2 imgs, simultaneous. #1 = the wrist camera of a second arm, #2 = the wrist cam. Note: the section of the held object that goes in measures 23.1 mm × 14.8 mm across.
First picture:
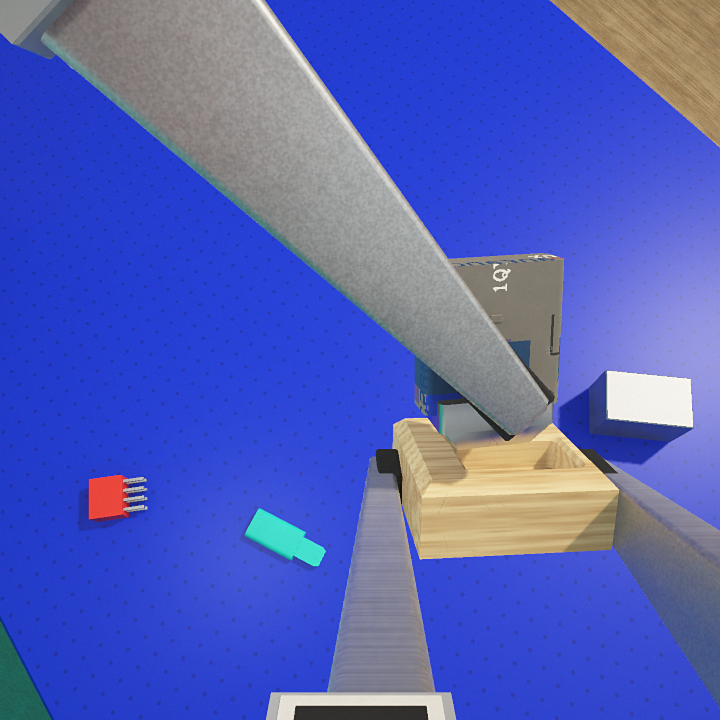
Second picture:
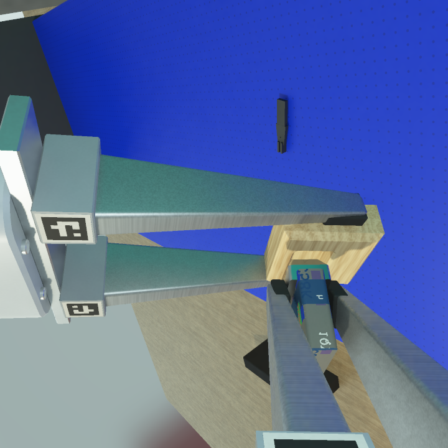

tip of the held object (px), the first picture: (484, 436)
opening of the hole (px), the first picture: (514, 452)
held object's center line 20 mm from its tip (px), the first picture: (486, 342)
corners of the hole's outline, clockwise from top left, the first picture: (451, 439), (554, 436), (582, 465), (469, 469)
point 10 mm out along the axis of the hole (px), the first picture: (517, 408)
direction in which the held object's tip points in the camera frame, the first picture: [0.03, 0.96, 0.29]
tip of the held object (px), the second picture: (302, 270)
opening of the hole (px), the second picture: (307, 267)
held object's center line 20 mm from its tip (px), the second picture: (309, 318)
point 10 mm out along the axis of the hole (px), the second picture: (311, 289)
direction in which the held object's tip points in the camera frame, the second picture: [-0.01, -0.80, 0.60]
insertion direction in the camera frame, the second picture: [-0.02, -0.82, 0.57]
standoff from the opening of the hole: 6 mm
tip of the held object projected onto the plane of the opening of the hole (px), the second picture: (300, 256)
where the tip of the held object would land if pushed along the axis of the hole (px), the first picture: (482, 463)
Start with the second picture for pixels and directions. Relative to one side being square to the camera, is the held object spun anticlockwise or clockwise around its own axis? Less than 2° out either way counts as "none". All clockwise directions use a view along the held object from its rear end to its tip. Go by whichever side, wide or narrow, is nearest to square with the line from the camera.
clockwise
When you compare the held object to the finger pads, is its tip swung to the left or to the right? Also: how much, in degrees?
left, 2°
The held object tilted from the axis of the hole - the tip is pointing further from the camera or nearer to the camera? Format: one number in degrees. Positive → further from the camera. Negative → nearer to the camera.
+3
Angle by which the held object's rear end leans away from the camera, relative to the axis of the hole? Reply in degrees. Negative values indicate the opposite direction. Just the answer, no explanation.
-3
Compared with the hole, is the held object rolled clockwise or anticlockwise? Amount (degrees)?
anticlockwise, 5°
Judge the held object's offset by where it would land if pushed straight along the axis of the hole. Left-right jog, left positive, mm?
-2 mm
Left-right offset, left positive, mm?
2 mm
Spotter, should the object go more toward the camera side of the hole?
No
